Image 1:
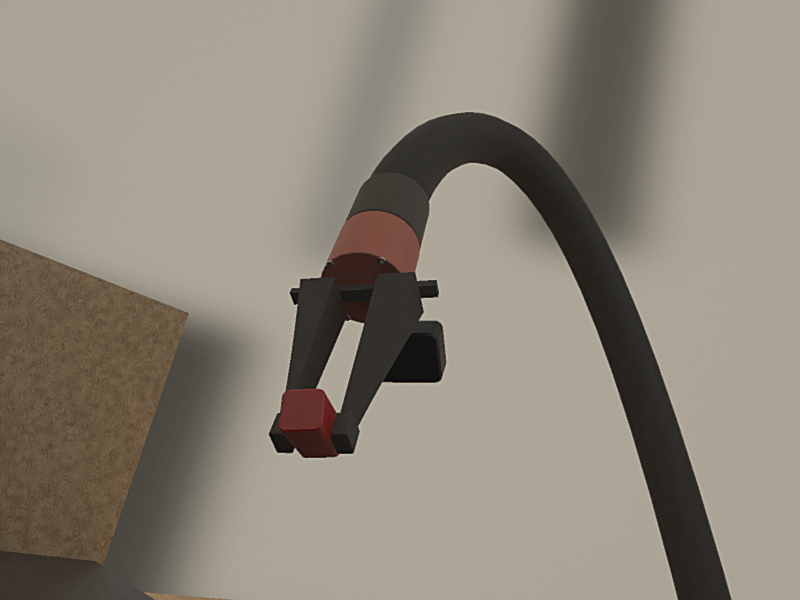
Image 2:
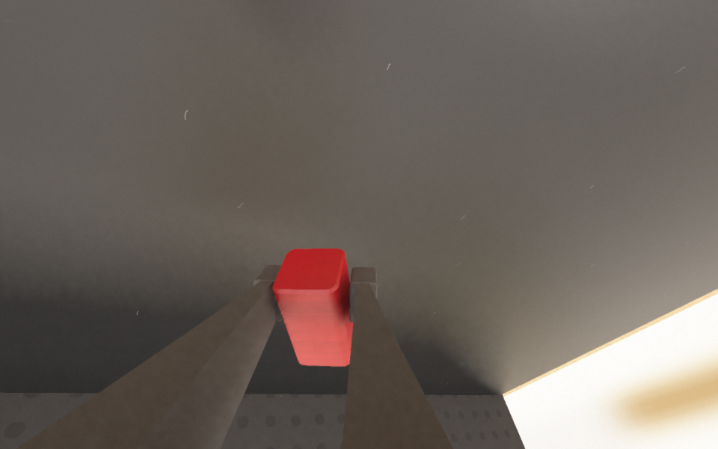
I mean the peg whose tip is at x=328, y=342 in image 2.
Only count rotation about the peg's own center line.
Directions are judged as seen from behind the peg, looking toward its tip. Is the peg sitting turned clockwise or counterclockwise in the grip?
clockwise
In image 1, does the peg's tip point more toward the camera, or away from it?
toward
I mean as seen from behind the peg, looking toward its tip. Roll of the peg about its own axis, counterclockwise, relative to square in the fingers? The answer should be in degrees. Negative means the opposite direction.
-4
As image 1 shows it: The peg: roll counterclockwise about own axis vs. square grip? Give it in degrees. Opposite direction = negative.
4
